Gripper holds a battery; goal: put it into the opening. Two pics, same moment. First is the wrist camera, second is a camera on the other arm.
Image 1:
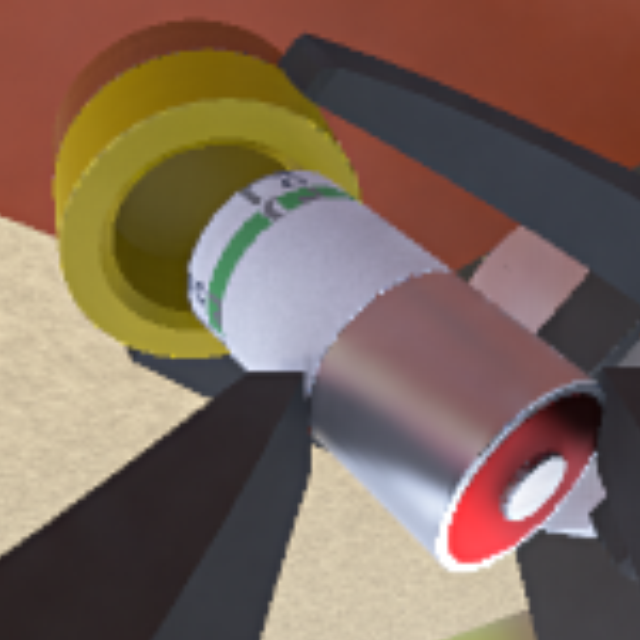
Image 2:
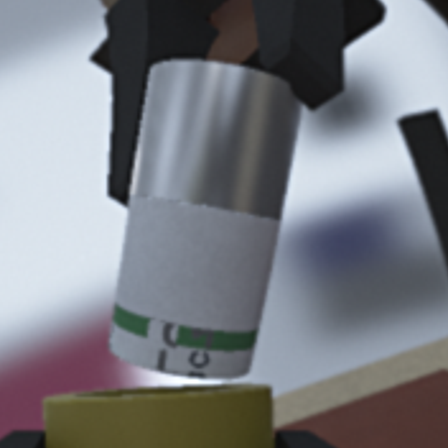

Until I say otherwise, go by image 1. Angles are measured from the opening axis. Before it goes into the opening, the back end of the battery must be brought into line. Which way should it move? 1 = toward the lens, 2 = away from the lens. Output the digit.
1
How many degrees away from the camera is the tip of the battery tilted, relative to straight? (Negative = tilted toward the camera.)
-5°
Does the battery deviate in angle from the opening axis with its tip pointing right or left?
Left
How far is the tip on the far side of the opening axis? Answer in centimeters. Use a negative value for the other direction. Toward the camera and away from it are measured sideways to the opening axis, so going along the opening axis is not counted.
0.1
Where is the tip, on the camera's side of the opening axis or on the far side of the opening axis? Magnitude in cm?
Far side, 0.1 cm
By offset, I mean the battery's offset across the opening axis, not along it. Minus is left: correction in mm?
-7 mm
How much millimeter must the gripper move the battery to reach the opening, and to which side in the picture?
7 mm to the left
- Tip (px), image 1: (269, 255)
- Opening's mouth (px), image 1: (214, 240)
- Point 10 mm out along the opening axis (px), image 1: (227, 282)
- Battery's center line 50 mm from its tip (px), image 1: (529, 482)
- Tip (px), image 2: (179, 356)
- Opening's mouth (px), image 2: (157, 390)
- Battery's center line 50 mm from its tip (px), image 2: (228, 80)
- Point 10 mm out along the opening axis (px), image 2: (154, 337)
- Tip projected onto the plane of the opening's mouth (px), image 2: (181, 389)
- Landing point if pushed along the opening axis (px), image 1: (260, 231)
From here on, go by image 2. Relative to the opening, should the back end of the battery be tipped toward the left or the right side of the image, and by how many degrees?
Toward the left side, 13 degrees
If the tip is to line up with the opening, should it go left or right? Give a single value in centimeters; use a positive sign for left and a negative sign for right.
0.4
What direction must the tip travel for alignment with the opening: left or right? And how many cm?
Left, 0.4 cm
